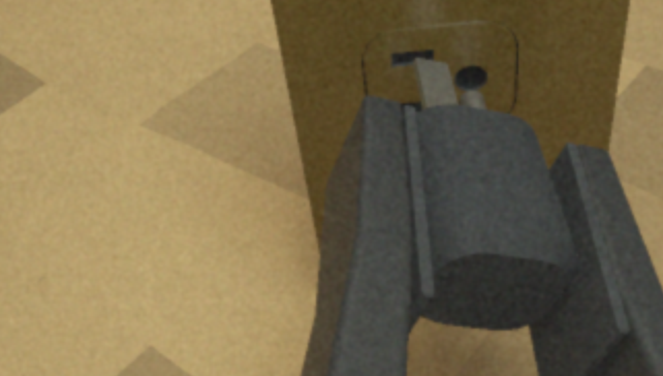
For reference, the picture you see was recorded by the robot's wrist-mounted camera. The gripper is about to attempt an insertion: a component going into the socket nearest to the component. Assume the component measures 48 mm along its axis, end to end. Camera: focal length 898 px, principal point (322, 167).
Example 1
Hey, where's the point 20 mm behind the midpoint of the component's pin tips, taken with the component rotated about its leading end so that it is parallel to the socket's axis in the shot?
(453, 167)

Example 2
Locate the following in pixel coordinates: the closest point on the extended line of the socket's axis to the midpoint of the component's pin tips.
(442, 97)

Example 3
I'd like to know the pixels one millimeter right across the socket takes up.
5.2

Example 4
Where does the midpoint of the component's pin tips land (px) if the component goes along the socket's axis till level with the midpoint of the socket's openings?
(440, 77)

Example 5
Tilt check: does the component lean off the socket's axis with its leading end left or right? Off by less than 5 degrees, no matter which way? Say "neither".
neither

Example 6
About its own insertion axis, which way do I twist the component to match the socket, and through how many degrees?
Counterclockwise, through 23.5 degrees.

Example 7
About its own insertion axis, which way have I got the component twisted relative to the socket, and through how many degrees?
Clockwise, through 23.5 degrees.

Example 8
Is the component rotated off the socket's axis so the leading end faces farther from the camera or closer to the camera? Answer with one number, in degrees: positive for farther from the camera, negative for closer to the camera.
-0.8

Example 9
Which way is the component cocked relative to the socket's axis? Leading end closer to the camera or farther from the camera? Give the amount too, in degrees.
0.8 degrees closer

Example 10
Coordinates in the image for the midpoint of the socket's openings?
(440, 81)

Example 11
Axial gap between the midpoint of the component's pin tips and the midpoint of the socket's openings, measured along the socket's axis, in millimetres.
4.8 mm

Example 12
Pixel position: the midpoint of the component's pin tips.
(442, 93)

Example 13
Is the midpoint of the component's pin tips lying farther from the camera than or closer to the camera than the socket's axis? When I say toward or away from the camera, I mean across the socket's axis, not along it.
closer
